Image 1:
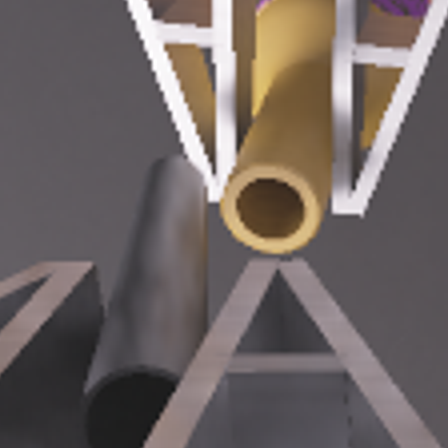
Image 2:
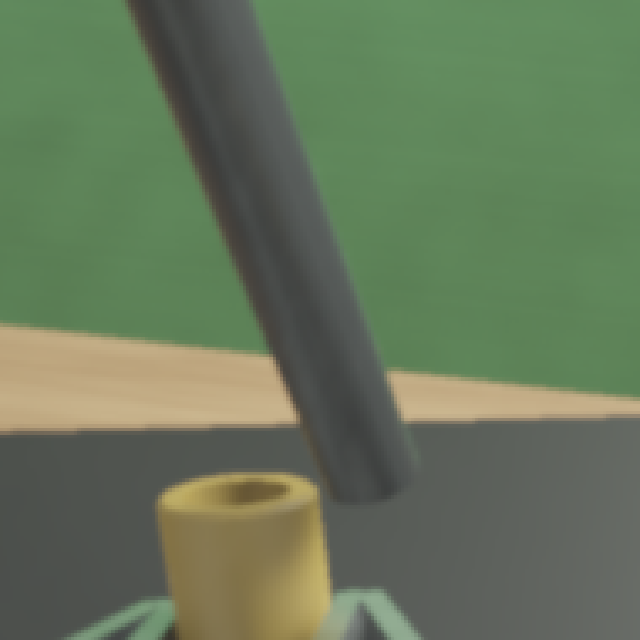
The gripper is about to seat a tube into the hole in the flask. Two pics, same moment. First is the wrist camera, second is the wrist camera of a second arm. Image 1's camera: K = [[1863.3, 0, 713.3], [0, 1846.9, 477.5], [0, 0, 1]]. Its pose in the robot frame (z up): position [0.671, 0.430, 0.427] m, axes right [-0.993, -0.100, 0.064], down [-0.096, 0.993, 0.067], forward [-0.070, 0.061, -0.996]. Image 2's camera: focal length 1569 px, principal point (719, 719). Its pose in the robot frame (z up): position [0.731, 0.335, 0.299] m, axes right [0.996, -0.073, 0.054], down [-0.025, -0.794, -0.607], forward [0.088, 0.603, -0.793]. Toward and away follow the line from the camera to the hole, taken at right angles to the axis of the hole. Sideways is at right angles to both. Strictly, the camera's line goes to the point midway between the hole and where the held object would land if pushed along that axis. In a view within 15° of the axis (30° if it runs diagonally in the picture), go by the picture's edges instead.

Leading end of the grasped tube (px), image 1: (174, 187)
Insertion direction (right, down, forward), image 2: [0.02, 0.92, 0.40]
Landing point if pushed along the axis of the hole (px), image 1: (177, 182)
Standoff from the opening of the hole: 1.3 mm
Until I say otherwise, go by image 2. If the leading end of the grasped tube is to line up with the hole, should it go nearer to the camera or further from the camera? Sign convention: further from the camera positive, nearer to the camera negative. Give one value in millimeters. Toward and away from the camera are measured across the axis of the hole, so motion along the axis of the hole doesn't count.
3.9
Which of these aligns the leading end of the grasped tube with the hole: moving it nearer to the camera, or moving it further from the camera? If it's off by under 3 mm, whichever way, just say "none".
Further
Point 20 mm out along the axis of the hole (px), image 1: (238, 292)
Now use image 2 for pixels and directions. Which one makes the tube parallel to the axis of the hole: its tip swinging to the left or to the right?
Left
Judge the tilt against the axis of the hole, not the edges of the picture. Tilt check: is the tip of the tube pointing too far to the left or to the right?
right
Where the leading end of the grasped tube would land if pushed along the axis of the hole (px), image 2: (375, 495)
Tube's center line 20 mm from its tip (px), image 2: (269, 209)
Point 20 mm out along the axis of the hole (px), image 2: (195, 198)
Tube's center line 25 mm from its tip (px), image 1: (170, 218)
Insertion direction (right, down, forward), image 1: [-0.03, -0.55, 0.84]
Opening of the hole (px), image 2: (236, 492)
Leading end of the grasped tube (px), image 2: (373, 477)
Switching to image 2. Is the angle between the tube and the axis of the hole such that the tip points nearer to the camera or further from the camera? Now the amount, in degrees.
Further, 16 deg
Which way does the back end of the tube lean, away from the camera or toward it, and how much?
Toward the camera, 16 degrees.
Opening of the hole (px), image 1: (271, 209)
